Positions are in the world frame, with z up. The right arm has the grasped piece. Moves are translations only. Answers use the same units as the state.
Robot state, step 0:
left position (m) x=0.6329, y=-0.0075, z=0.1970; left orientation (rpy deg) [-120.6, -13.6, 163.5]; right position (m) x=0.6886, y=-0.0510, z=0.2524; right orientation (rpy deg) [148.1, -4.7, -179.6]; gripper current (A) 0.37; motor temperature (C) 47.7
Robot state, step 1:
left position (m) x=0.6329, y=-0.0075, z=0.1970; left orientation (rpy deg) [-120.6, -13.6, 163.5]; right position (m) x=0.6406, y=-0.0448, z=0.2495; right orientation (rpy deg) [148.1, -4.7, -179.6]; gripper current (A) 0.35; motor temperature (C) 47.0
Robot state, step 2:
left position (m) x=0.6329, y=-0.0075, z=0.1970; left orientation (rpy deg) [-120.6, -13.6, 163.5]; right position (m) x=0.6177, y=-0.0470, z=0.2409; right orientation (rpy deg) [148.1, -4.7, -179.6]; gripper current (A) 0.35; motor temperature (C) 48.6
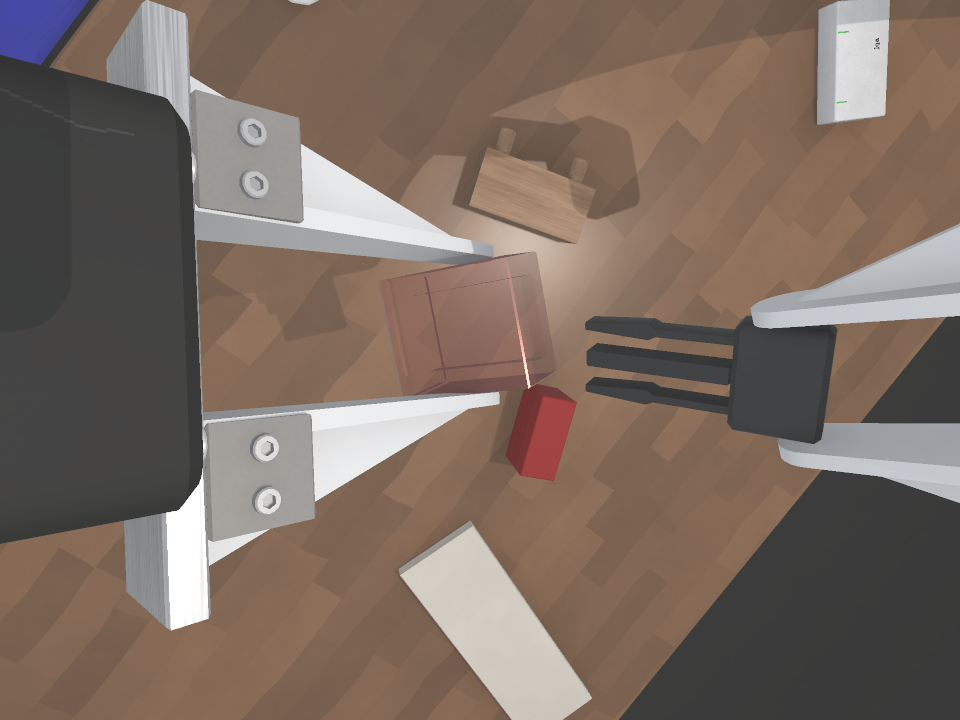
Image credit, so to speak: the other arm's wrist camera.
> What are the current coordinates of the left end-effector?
x=0.6329, y=-0.0075, z=0.1970
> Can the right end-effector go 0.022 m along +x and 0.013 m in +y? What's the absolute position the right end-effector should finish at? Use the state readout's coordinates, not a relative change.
x=0.6397, y=-0.0340, z=0.2409
